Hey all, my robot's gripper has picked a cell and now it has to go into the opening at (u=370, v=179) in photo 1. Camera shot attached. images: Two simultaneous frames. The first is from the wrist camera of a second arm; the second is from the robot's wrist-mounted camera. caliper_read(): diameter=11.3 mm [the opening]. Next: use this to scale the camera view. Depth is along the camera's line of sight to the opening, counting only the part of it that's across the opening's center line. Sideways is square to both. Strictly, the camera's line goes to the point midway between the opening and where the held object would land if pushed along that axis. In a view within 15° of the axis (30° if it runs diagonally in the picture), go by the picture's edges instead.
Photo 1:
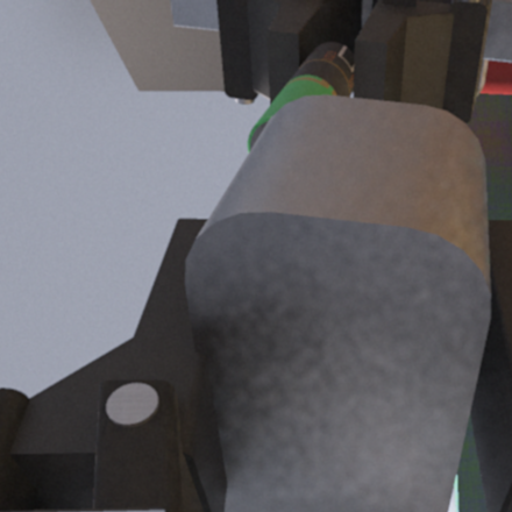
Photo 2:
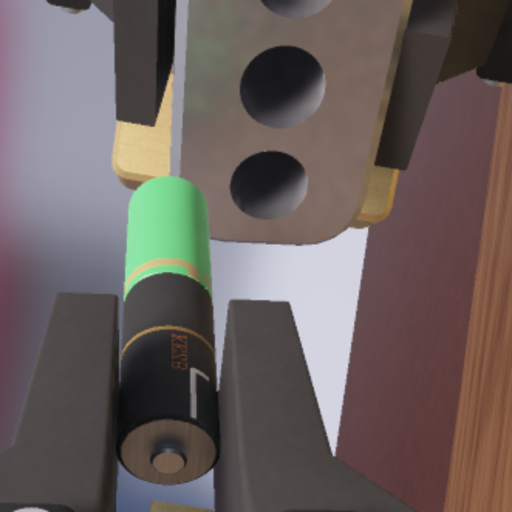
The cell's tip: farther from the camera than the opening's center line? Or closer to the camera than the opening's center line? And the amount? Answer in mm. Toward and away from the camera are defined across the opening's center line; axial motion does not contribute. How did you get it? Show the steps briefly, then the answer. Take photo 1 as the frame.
Tip at (281, 151), opening at (370, 179)
Gap along the axis ≈ 11.0 mm
Pushed straight in, it lands at (263, 185)
Its miss has a component of 47.8 px farther from the camera
Scale that way ≈ 6.74 px/mm
Offset = 47.8 / 6.74 = 7.1 mm
Answer: farther, 7.1 mm
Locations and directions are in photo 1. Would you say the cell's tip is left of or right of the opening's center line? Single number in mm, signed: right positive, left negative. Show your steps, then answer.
Tip at (281, 151), opening at (370, 179)
Gap along the axis ≈ 11.0 mm
Pushed straight in, it lands at (263, 185)
Its miss has a component of 97.0 px left
Scale that way ≈ 7.63 px/mm
Offset = 97.0 / 7.63 = 12.7 mm
Answer: -12.7
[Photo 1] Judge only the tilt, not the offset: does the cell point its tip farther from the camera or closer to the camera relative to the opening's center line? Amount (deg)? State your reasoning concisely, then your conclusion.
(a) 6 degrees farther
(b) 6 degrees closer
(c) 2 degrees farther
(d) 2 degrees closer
Tip at (281, 151)
30 mm back along its center line: (320, 91)
If it were straight, that would be at (317, 84)
The difference has a component of 4.7 px farther from the camera
At about 5.38 px/mm, that's 4.7 / 5.38 = 0.9 mm
Its tail end leans asin(0.9 / 30) = 2° that way, so its tip points closer to the camera
Answer: d
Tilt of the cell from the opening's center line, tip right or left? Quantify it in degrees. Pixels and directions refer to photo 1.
left, 2 degrees
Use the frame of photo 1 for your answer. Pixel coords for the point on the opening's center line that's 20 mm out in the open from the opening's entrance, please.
(385, 122)
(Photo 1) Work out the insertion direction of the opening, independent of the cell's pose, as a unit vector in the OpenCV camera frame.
[-0.10, 0.64, -0.77]
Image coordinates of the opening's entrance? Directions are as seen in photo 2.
(269, 186)
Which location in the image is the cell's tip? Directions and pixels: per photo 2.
(168, 210)
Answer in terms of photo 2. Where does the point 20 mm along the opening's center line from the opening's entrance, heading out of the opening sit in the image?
(277, 273)
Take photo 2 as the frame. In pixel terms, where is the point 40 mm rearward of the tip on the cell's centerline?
(168, 424)
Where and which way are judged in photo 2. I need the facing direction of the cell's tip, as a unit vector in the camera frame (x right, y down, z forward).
[-0.03, -0.74, 0.67]
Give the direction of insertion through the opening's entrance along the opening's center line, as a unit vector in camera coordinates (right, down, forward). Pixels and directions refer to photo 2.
[-0.01, -0.77, 0.64]
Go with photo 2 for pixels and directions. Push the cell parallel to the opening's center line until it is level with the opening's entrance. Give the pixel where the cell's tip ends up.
(170, 164)
